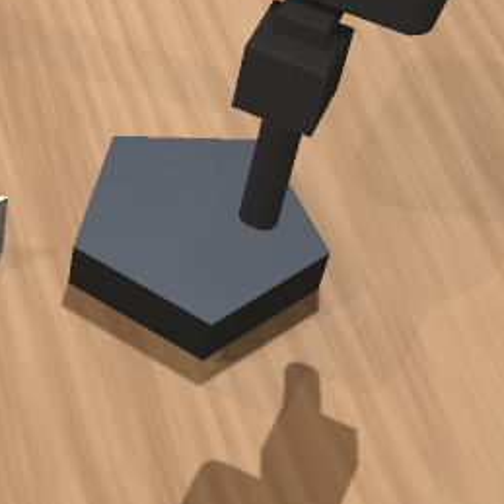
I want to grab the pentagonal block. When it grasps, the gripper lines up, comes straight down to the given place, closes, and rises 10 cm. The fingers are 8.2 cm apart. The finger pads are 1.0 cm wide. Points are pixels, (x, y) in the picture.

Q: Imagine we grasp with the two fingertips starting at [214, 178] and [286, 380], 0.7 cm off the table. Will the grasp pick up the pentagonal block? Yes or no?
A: No
